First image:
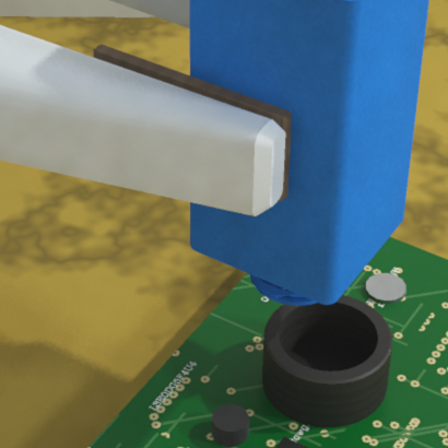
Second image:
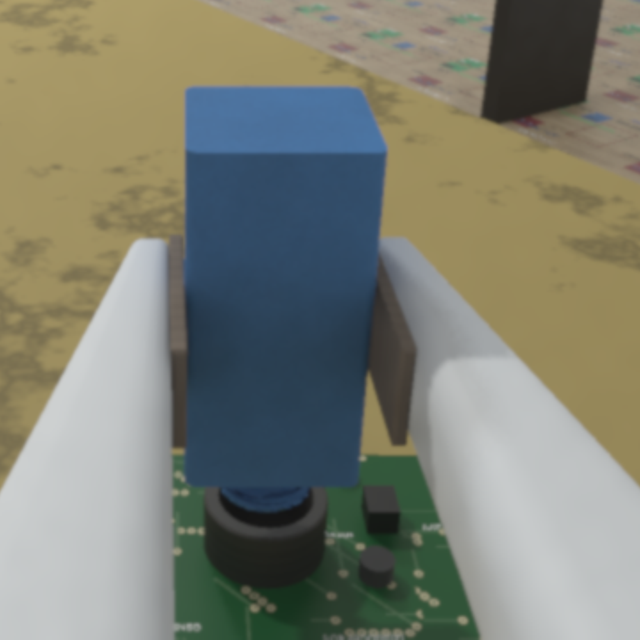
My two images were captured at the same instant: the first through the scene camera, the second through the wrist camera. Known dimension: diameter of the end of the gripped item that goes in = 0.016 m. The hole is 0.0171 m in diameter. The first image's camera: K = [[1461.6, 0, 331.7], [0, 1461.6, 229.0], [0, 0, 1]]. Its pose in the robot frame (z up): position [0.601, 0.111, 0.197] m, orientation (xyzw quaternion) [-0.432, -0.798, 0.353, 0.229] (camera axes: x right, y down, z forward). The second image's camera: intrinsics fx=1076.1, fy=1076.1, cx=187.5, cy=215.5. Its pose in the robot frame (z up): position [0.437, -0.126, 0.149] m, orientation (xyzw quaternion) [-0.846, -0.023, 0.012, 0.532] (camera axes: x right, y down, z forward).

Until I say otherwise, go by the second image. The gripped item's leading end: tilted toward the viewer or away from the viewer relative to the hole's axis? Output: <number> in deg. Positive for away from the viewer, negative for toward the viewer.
0.0
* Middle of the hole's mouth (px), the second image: (266, 495)
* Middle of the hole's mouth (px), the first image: (328, 335)
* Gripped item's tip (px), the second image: (264, 482)
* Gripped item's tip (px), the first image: (296, 276)
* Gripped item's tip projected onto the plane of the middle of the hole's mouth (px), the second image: (262, 524)
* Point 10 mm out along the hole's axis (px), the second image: (268, 449)
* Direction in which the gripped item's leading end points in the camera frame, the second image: [0.00, 0.90, 0.43]
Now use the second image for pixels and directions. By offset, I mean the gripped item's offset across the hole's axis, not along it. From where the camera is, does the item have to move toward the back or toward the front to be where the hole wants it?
back
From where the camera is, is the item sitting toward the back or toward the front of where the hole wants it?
front
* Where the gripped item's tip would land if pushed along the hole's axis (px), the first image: (293, 315)
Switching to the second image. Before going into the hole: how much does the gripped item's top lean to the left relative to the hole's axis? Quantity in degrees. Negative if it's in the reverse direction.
0.0
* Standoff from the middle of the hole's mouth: 9.1 mm
